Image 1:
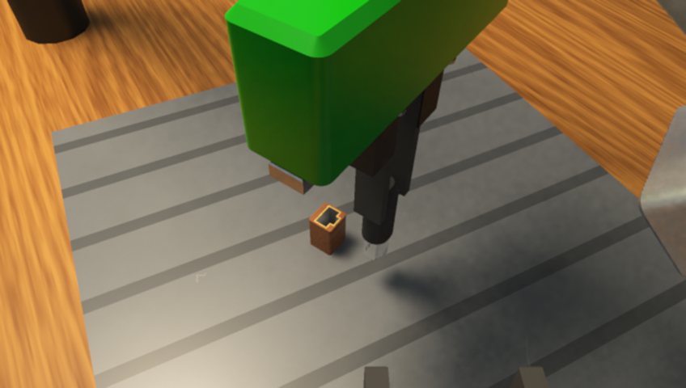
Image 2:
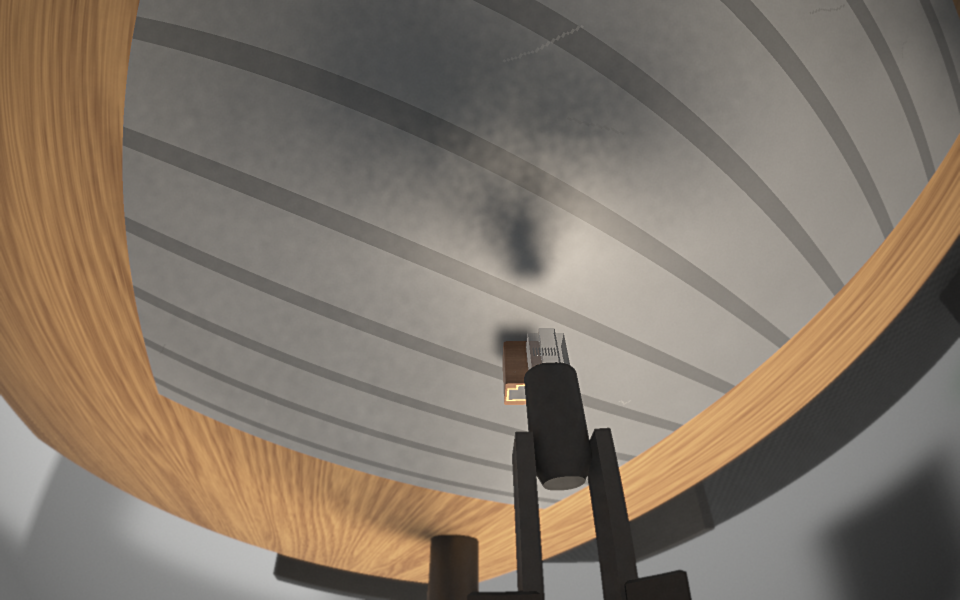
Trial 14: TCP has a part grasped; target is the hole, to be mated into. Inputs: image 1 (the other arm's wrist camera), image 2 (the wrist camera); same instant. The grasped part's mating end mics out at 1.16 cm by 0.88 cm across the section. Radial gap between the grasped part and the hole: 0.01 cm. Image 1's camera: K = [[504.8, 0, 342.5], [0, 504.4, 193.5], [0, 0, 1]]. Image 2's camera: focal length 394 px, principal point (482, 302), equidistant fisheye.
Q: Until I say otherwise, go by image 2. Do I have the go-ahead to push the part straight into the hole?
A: Not yet. Move the part 9.4 mm to the left and 31.1 mm further from the camera. Then push it straight in.
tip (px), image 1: (375, 250)
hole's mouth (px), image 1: (327, 216)
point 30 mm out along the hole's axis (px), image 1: (327, 177)
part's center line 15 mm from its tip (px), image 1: (377, 231)
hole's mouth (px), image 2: (524, 394)
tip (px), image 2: (544, 339)
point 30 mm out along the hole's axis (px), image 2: (529, 464)
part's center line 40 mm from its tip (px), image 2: (560, 450)
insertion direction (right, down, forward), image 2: [0.00, -0.66, 0.76]
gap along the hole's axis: 1.4 mm
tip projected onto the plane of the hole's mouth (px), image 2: (544, 336)
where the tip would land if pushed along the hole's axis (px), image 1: (375, 251)
